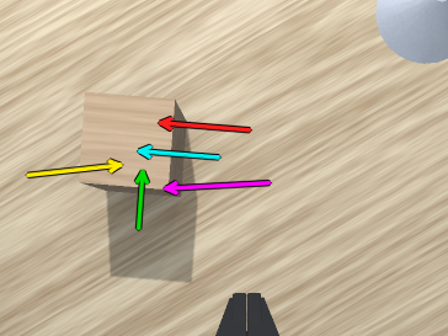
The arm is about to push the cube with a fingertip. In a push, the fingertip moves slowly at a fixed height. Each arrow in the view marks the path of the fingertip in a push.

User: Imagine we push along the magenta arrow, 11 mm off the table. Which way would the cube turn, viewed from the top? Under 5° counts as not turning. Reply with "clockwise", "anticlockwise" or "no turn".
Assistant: clockwise
